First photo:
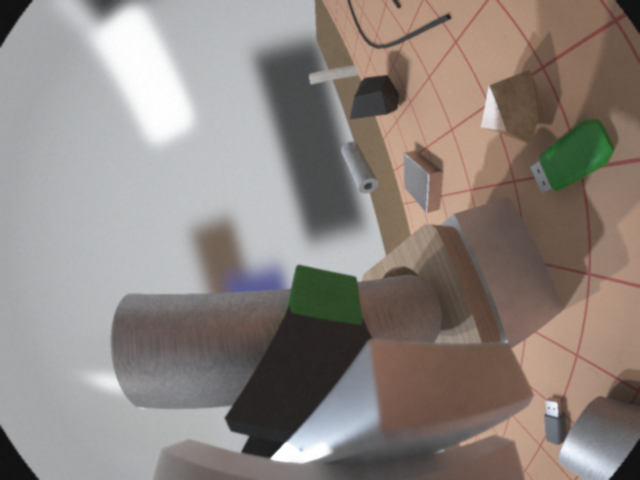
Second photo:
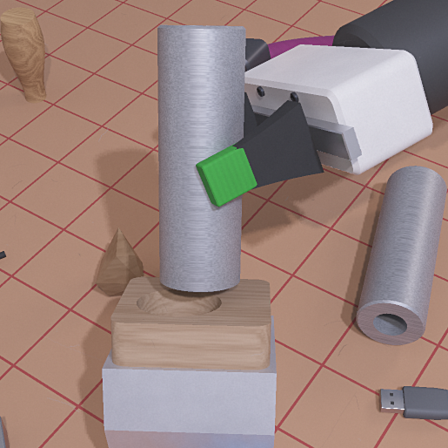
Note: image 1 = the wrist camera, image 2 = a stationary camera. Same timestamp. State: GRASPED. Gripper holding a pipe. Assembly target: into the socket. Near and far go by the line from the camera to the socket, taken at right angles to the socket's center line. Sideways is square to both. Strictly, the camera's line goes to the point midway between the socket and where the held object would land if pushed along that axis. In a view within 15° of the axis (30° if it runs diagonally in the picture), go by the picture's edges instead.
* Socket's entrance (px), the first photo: (401, 302)
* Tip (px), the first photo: (409, 314)
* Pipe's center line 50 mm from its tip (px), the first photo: (311, 338)
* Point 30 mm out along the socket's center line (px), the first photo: (355, 311)
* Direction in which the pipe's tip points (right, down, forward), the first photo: [0.90, 0.00, 0.44]
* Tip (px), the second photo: (199, 278)
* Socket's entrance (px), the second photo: (179, 302)
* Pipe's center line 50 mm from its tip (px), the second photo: (200, 172)
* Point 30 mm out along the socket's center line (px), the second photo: (178, 238)
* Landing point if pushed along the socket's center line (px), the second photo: (199, 295)
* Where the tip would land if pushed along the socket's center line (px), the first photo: (420, 310)
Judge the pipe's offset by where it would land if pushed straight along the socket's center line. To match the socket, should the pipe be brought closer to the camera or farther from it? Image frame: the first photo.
Farther
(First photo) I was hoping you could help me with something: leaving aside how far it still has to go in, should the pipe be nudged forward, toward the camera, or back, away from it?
back
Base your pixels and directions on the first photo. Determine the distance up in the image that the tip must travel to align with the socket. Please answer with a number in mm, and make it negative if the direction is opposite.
7.1
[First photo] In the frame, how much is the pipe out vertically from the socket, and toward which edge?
7.1 mm, toward the bottom edge
